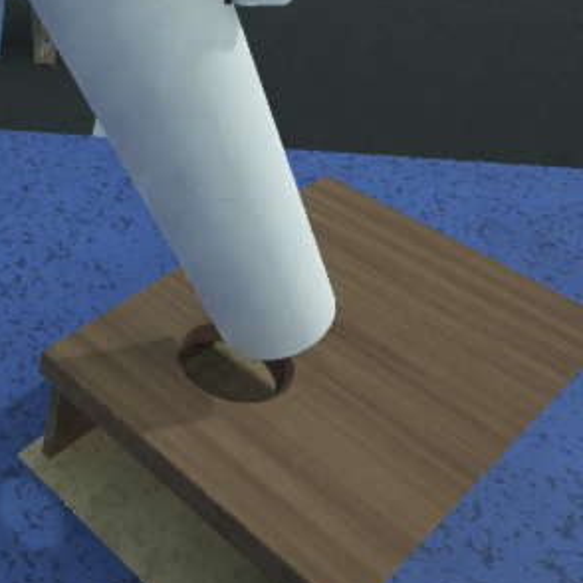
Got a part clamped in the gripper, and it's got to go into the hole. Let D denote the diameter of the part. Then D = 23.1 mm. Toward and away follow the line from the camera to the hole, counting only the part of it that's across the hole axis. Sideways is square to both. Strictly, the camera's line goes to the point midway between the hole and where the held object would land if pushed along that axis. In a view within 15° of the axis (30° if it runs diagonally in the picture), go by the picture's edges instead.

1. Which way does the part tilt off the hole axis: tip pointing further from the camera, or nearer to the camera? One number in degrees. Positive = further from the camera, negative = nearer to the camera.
22

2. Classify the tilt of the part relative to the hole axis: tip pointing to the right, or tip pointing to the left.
right

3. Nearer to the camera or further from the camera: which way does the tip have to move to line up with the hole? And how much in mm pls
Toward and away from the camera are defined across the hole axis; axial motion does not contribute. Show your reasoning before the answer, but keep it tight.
Tip at (274, 313), hole at (232, 357)
Gap along the axis ≈ 13.6 mm
Pushed straight in, it lands at (253, 355)
Its miss has a component of 9.9 px further from the camera
Scale that way ≈ 3.12 px/mm
Offset = 9.9 / 3.12 = 3.2 mm
Answer: nearer, 3.2 mm

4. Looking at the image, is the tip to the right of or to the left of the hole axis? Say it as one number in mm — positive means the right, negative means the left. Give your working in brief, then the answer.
Tip at (274, 313), hole at (232, 357)
Gap along the axis ≈ 13.6 mm
Pushed straight in, it lands at (253, 355)
Its miss has a component of 18.1 px to the right
Scale that way ≈ 4.72 px/mm
Offset = 18.1 / 4.72 = 3.8 mm
Answer: 3.8
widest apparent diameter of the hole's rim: 113 px
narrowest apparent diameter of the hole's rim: 75 px
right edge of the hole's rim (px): (286, 379)
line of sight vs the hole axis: 45°
